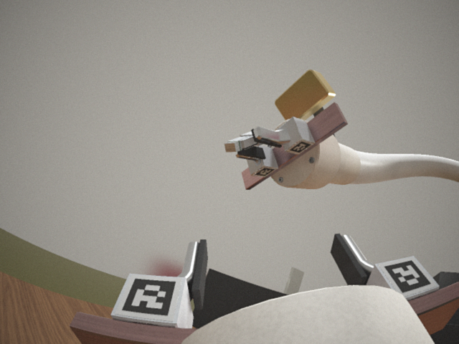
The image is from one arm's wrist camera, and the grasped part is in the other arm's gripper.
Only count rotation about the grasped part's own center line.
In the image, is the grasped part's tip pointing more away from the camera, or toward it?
toward

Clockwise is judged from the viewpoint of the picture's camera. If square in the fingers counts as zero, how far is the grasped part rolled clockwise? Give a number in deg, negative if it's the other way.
30

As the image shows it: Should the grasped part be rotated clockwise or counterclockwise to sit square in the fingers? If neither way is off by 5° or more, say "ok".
counterclockwise

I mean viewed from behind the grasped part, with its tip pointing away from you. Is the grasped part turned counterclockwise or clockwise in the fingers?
counterclockwise

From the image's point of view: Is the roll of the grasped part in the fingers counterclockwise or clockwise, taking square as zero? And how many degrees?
clockwise, 30°
